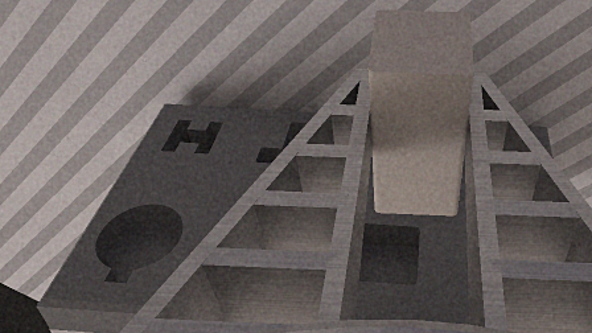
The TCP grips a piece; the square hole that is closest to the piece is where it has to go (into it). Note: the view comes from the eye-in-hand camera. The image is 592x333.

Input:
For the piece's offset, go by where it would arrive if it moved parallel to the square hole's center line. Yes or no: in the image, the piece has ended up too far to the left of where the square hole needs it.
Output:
No

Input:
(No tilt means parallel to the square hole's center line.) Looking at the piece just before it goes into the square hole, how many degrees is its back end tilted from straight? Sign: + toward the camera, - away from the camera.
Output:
+5.7°

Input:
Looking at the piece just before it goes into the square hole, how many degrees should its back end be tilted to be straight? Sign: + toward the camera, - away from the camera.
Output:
-5.7°

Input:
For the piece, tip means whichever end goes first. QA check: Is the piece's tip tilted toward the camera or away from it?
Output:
The tip is tilted 5.7° away from the camera.

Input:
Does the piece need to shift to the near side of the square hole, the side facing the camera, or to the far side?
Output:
far

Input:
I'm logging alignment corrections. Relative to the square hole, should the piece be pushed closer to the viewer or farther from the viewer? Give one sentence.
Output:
It should be pushed farther from the viewer.

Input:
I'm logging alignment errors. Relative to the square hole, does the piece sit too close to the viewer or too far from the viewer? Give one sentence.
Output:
It sits too close to the viewer.
